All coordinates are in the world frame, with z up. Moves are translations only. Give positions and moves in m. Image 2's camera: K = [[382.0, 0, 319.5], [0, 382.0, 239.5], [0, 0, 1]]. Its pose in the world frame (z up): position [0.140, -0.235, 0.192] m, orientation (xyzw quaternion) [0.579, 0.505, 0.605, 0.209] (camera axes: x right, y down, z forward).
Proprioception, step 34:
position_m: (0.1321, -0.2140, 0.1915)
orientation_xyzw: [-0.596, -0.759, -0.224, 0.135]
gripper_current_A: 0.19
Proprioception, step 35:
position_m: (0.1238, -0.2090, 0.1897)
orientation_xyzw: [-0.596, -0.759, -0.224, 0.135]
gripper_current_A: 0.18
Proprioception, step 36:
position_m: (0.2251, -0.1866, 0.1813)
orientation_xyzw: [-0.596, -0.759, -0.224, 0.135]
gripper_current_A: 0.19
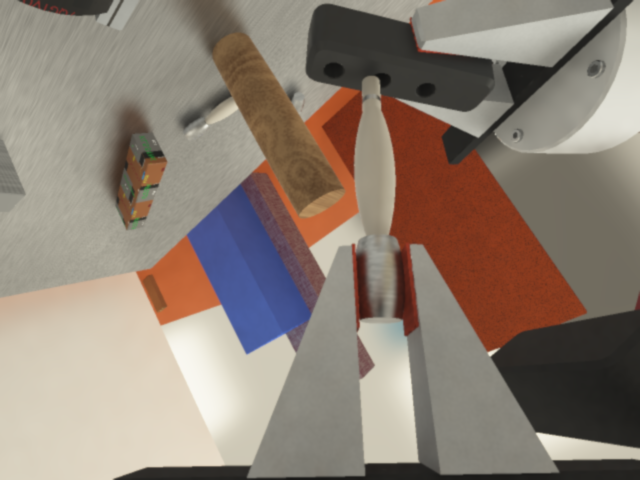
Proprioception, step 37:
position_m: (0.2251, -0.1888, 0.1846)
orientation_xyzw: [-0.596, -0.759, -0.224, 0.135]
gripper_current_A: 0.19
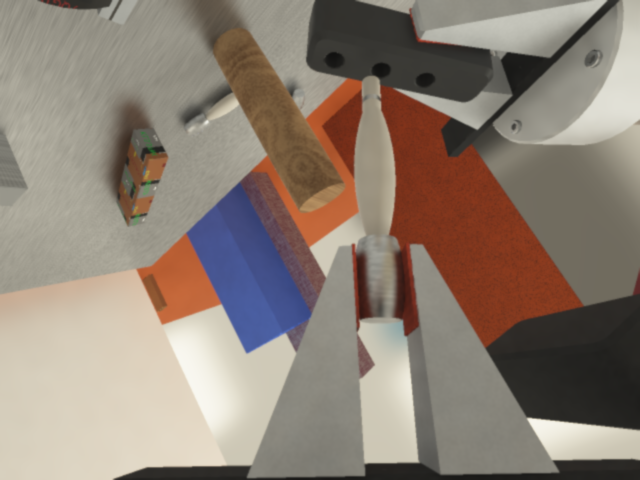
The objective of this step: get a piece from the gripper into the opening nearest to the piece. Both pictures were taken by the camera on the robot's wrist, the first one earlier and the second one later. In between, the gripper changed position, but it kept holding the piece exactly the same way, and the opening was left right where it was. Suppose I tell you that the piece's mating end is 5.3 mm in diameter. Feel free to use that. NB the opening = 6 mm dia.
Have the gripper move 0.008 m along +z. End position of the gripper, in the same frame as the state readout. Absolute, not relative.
(0.2251, -0.1888, 0.1926)
